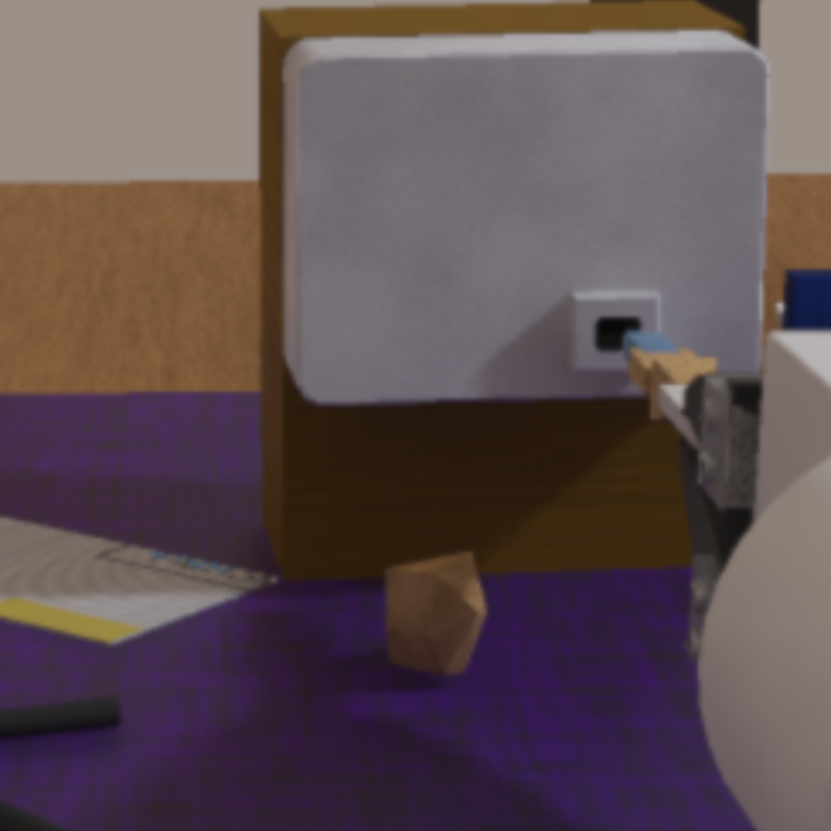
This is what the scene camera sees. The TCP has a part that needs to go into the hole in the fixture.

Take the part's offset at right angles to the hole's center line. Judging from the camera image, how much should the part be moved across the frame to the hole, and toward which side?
3 mm toward the left
